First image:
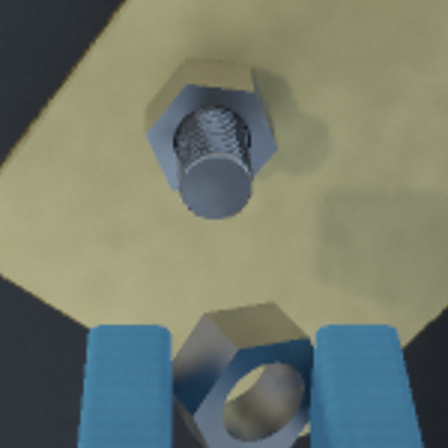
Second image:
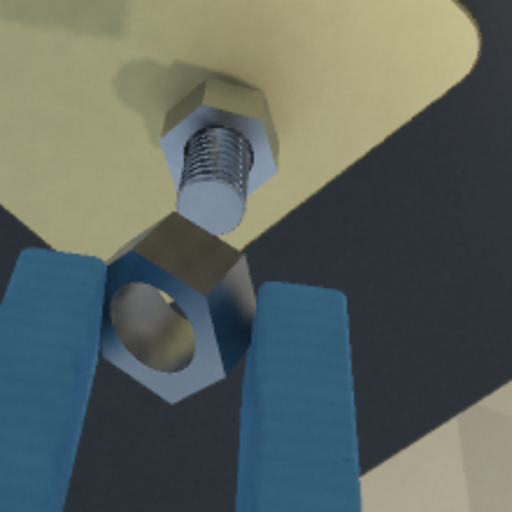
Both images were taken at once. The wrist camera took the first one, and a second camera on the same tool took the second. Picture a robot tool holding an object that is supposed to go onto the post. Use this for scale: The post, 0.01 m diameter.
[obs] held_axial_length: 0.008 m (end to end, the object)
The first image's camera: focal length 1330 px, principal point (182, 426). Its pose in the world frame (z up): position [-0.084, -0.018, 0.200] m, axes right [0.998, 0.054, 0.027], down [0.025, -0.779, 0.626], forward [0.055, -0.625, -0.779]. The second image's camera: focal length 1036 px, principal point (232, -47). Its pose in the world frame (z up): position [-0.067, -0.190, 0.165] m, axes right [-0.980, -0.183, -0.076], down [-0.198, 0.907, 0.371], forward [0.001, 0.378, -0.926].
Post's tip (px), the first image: (216, 188)
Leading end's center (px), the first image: (228, 364)
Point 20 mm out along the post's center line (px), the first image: (224, 271)
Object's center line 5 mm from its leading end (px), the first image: (249, 386)
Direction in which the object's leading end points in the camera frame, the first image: [-0.45, -0.55, 0.70]
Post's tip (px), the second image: (210, 208)
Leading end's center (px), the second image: (193, 284)
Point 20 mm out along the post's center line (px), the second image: (194, 307)
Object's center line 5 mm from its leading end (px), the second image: (169, 309)
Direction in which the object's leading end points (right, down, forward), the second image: [0.49, -0.28, 0.82]
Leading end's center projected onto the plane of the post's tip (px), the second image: (215, 154)
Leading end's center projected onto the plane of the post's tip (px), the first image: (218, 248)
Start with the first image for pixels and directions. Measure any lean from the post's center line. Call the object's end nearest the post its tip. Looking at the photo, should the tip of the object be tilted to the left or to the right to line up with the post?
To the right.
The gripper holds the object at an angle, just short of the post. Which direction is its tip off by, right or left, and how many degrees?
Left, 25.0 degrees
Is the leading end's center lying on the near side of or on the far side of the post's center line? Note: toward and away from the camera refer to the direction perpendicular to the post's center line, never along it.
Far side
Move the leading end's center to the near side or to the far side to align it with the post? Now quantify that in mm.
8.9 mm to the near side
